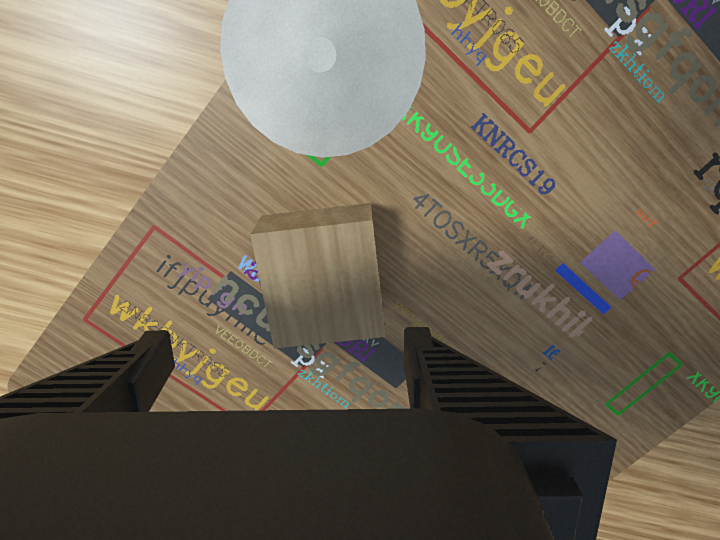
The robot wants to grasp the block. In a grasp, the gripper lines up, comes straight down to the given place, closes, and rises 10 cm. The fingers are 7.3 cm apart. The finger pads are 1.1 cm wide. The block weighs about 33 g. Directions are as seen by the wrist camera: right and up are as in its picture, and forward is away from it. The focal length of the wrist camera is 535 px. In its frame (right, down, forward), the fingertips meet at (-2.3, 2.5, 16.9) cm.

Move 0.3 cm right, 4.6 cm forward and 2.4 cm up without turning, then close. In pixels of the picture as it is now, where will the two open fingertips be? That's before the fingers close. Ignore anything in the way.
(220, 273) and (402, 271)

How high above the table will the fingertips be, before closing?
1.6 cm

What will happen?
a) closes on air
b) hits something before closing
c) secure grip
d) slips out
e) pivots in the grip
c
